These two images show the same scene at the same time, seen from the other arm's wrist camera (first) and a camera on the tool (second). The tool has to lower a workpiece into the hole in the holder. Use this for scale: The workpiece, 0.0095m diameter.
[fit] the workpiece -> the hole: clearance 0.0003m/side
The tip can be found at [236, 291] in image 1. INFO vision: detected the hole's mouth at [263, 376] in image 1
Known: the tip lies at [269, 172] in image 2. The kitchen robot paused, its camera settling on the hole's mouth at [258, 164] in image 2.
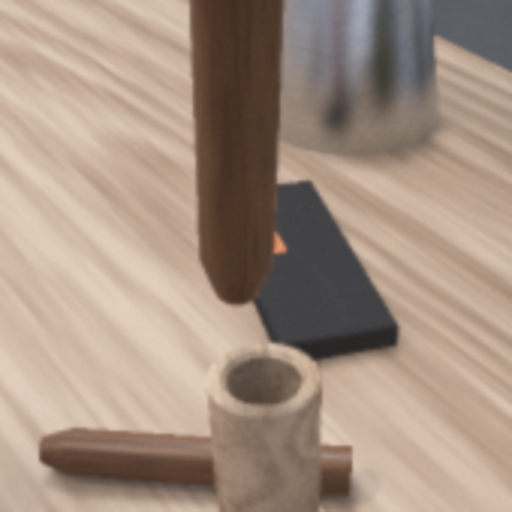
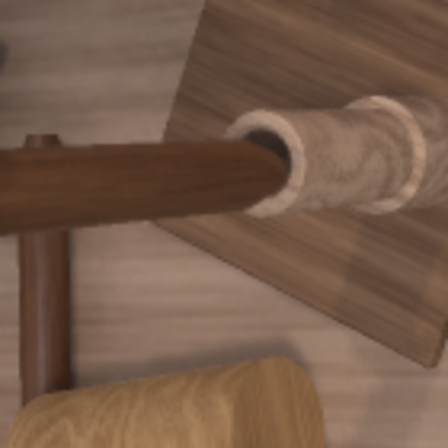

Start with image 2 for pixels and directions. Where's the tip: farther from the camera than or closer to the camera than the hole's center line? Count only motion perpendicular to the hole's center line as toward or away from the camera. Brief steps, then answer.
Image 2: tip at [269, 172], hole at [258, 164]
Image 1: tip at [236, 291], hole at [263, 376]
Let g be the gap along the axis, d the offset away from image 2's camera, and s the offset downward in image 2
s ≈ 1.3 mm
In image 2 it looks -1.3 mm out along the axis: 0.6 g + 0.8 d = -1.3
In image 1 it looks 11.2 mm out along the axis: 0.78 g - 0.54 d + 0.33 s = 11.2
Solving: g = 8.3 mm, d = -7.9 mm
Answer: closer

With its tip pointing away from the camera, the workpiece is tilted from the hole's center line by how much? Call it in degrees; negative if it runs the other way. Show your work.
If it were straight, the workpiece would be seen about 36° from end-on
It's seen about 43° from end-on
Its back end leans 43 - 36 = 7° farther from the camera, so its tip points closer to the camera
Answer: -7

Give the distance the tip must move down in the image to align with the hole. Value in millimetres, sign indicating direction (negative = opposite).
-1.3

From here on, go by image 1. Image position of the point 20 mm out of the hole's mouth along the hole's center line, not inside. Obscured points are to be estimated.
[258, 242]

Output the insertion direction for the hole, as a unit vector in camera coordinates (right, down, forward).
[0.00, 0.70, 0.71]

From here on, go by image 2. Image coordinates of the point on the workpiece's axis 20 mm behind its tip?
[155, 180]

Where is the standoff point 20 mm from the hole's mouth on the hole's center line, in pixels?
[163, 171]

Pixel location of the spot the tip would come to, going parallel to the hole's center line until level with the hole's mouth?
[305, 169]

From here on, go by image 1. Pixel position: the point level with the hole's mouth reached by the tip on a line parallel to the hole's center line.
[239, 343]

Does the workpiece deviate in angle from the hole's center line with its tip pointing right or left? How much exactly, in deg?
3° left

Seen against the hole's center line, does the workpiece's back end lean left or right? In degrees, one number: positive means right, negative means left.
3
